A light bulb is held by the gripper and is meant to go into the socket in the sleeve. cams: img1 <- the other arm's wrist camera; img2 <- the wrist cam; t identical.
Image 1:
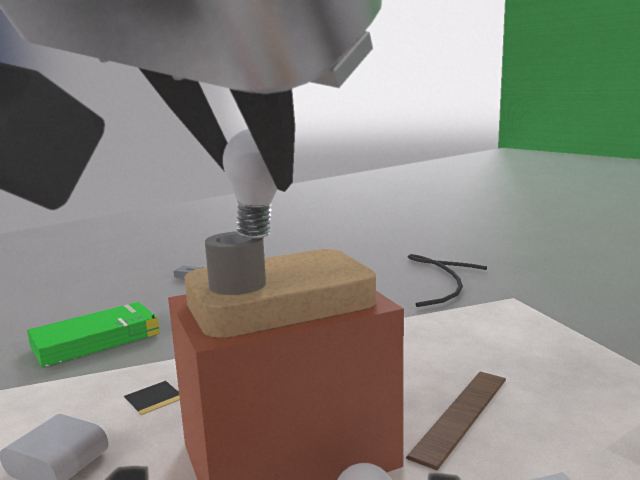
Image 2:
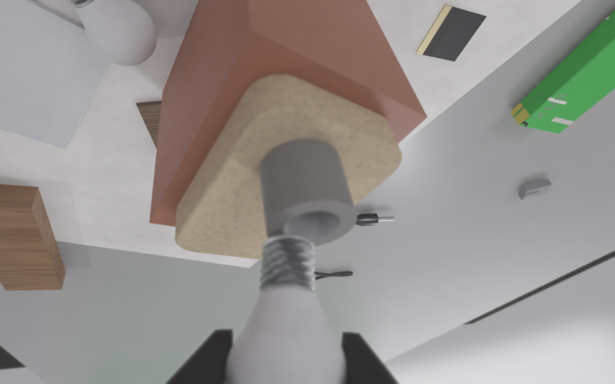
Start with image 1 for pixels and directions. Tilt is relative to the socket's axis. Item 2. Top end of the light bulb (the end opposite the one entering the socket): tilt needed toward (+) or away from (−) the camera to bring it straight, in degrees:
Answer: -6°
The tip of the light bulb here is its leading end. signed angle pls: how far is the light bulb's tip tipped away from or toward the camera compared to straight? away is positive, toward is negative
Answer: +6°
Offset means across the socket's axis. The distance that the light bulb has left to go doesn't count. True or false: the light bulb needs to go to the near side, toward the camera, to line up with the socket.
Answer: False
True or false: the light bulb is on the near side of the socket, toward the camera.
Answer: True
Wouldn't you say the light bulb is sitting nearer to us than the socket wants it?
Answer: Yes
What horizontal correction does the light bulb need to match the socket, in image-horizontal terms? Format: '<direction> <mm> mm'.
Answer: left 7.7 mm
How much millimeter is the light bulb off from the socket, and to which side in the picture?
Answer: 7.7 mm to the right
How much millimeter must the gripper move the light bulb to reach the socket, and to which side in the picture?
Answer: 7.7 mm to the left
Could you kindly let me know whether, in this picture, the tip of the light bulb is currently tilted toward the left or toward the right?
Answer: The tip is tilted toward the left.
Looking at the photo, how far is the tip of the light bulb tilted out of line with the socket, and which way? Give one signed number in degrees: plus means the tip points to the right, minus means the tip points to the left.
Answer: -6°
